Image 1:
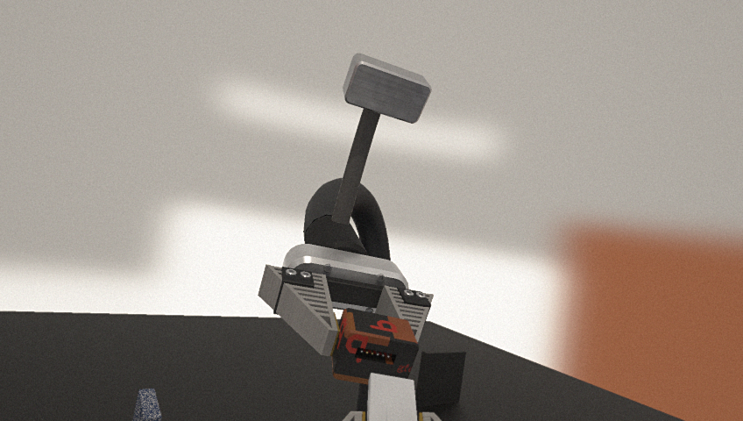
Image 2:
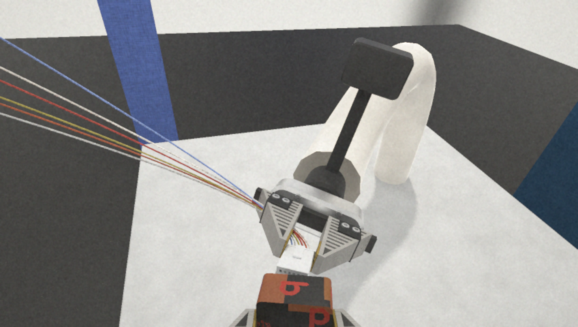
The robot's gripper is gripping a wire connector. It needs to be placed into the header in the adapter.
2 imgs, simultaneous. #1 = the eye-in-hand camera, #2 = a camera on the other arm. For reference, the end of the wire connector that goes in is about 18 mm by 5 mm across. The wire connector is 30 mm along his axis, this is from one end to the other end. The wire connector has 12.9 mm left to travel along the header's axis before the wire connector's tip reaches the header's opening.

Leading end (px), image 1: [391, 380]
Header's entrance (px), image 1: [375, 356]
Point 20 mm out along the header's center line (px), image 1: [383, 388]
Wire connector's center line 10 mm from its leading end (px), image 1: [391, 401]
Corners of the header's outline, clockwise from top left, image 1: [357, 347], [397, 354], [393, 364], [354, 357]
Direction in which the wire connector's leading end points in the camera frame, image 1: [0.04, -0.41, 0.91]
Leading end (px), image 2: [291, 273]
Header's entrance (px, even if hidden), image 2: [299, 289]
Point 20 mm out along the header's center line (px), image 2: [301, 264]
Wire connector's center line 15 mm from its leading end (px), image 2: [296, 261]
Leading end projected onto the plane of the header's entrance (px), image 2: [289, 290]
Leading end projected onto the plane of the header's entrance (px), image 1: [385, 360]
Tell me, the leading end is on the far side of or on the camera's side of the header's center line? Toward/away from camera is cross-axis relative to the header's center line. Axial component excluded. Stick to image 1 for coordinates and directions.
Far side
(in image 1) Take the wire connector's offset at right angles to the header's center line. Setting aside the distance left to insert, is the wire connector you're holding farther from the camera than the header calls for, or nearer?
Farther
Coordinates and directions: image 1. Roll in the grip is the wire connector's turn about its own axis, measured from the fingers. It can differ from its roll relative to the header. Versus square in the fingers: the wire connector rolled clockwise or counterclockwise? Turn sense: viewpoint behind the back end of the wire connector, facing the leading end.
Clockwise
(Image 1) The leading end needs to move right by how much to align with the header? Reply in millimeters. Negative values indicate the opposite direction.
-4
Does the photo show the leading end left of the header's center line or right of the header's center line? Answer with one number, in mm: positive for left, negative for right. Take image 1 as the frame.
-4
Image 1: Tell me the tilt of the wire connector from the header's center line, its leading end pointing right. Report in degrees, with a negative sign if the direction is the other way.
11
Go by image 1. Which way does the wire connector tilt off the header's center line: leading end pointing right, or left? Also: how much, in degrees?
11° right
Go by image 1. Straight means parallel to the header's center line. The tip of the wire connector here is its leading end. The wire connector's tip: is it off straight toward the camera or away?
Toward, by 7°.
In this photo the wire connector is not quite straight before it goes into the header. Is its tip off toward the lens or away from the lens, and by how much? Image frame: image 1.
Toward the lens, 7°
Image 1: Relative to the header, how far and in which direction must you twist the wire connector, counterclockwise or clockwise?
Twist it 6° clockwise.
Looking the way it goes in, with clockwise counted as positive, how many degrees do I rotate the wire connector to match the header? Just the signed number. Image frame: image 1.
+6
